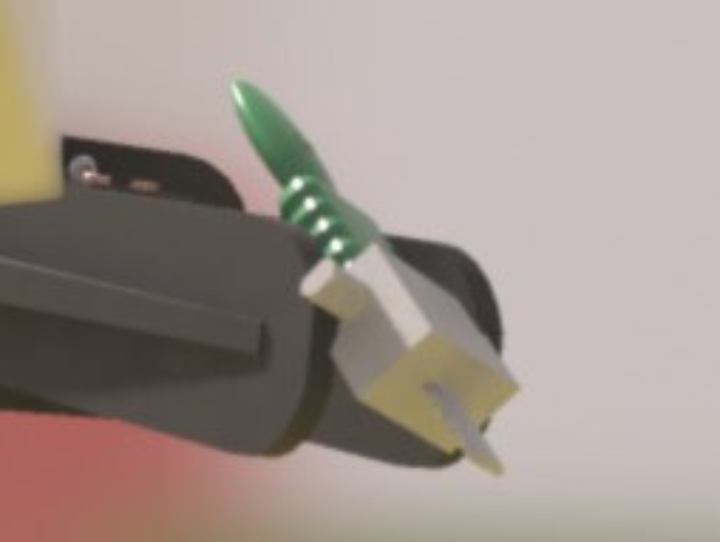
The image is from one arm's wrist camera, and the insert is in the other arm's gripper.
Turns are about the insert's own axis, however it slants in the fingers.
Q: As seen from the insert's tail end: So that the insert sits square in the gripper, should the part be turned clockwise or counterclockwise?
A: clockwise
